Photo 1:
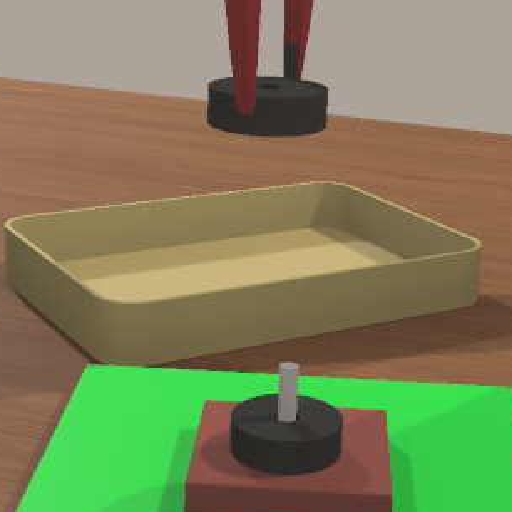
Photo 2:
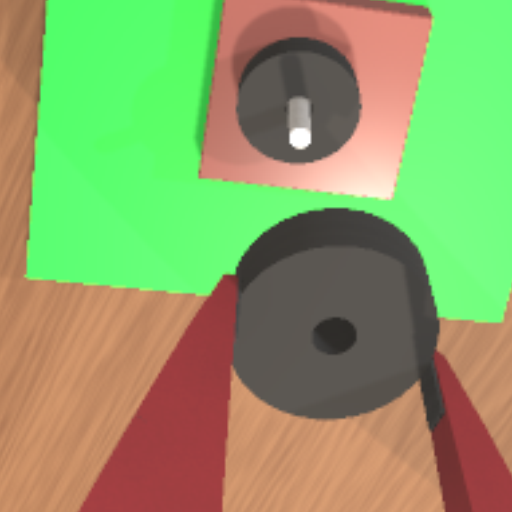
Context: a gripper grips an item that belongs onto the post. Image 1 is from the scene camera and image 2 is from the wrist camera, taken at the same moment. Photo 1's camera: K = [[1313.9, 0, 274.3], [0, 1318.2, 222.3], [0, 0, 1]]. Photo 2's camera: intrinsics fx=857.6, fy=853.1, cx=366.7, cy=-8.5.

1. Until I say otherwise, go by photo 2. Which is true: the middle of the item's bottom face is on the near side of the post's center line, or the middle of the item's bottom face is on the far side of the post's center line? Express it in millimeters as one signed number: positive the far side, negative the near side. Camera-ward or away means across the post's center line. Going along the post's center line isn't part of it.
-10

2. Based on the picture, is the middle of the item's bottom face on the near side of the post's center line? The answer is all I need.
yes
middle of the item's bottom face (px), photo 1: [266, 124]
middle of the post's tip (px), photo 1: [289, 365]
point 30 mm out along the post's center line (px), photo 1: [293, 280]
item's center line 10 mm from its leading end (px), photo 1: [268, 93]
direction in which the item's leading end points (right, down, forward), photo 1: [-0.04, 0.96, 0.28]
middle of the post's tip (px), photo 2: [300, 138]
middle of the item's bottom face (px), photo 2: [330, 292]
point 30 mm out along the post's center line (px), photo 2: [301, 194]
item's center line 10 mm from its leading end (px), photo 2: [333, 327]
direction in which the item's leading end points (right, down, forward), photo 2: [-0.09, -0.32, 0.94]
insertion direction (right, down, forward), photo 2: [-0.09, -0.32, 0.94]
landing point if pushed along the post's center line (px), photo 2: [316, 105]
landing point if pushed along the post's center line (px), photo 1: [257, 360]

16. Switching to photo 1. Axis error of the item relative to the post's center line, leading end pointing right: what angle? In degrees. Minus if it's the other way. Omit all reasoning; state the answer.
0
